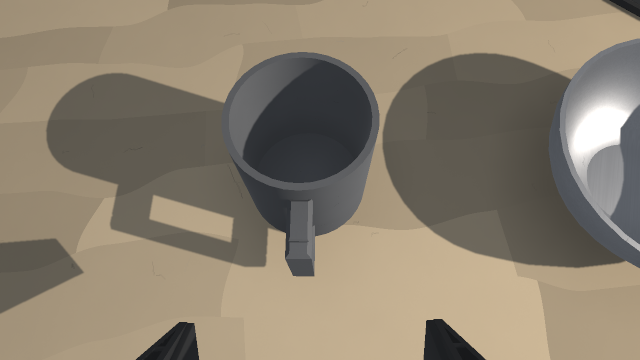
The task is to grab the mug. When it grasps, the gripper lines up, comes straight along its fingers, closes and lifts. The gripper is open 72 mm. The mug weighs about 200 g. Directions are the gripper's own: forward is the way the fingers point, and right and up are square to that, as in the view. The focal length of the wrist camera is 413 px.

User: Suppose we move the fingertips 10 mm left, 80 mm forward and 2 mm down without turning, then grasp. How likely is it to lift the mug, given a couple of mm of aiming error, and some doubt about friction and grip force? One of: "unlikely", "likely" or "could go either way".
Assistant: likely
